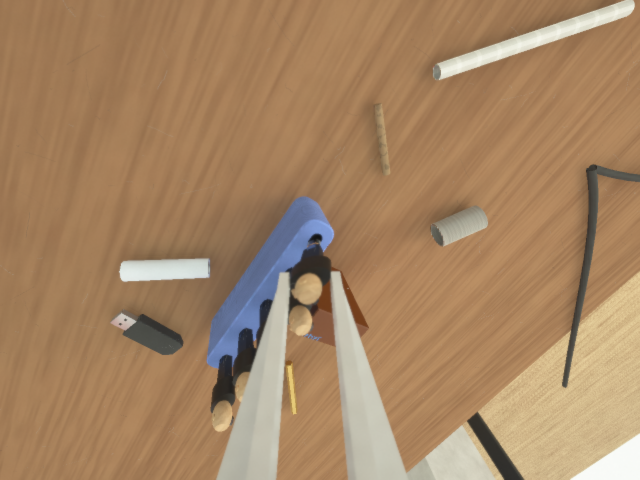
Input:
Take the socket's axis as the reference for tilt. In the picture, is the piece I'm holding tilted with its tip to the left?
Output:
No
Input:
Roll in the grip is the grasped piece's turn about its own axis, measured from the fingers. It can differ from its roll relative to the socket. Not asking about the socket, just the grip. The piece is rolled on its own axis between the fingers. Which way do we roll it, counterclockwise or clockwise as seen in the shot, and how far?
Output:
Clockwise, 25°
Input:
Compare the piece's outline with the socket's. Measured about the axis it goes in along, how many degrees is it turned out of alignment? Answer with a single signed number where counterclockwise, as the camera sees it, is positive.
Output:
-30 degrees
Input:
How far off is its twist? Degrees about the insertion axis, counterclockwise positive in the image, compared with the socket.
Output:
-30
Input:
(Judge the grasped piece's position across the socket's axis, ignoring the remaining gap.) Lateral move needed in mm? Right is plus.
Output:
1.4 mm
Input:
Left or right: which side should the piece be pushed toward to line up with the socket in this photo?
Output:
right
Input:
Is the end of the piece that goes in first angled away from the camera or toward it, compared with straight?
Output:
away
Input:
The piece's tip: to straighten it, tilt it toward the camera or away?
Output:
Toward, by 12°.
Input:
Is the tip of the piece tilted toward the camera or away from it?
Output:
away
